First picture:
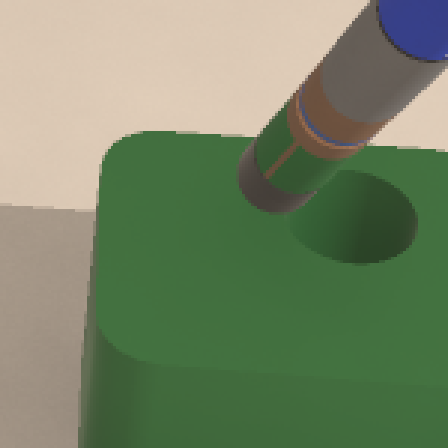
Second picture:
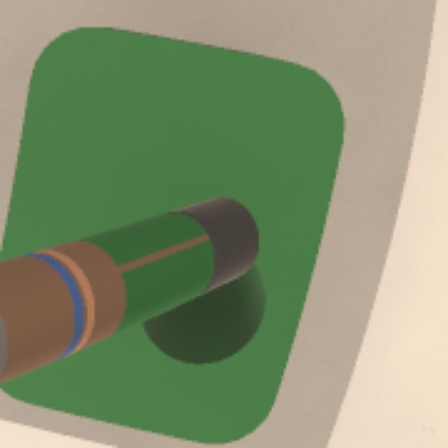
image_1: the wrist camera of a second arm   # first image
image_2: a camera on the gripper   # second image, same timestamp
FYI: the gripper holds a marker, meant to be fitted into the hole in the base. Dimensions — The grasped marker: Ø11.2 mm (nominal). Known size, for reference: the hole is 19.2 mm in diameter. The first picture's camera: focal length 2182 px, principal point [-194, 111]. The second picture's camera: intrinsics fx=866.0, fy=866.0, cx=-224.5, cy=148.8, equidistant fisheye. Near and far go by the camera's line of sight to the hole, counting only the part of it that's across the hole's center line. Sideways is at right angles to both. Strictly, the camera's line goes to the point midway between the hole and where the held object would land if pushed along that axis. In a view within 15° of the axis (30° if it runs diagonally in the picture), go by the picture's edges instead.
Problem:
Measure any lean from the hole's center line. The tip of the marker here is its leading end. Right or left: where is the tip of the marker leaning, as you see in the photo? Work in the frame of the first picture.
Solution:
left
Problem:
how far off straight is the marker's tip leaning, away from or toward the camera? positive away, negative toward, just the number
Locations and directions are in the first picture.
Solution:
+31°
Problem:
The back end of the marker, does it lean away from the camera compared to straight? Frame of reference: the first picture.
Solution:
No
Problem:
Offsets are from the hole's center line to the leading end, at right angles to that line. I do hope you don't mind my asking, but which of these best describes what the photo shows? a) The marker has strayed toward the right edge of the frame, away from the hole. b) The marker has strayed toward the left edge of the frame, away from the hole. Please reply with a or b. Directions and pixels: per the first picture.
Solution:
b
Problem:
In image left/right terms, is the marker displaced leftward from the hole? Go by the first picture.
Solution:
Yes
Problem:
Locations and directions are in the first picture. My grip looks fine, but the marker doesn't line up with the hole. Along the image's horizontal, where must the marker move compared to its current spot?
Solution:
To the right of it.
